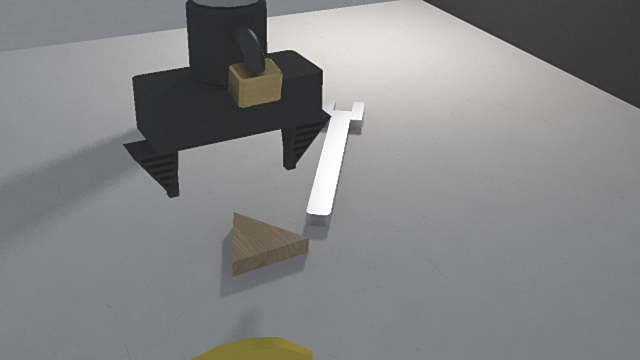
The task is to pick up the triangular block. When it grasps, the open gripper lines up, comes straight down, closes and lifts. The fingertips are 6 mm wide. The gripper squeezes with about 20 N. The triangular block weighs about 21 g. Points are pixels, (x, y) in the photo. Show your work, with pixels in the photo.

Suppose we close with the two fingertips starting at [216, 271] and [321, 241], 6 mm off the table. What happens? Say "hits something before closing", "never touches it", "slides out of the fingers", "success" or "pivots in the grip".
Way in: clear.
The fingers overlap it by 9 mm from their tips.
Width at the pads: 70 mm
Once gripped, the pads press on it about 10° from head-on.
Weight: about 21 g
Center of mass: [258, 243], 22 mm horizontally from the middle of where it's gripped
The pads can hold that.
Answer: success
